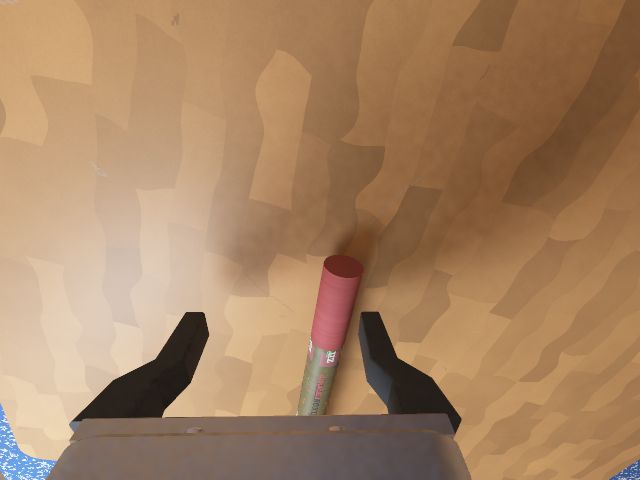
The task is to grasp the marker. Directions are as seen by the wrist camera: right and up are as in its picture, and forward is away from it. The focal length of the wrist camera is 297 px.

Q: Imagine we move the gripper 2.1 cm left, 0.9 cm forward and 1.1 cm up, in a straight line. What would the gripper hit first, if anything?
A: The marker

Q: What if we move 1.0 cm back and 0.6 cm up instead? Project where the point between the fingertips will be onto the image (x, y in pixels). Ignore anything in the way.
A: (279, 317)

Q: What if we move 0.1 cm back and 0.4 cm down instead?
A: (283, 335)

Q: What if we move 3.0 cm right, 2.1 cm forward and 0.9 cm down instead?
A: (353, 330)
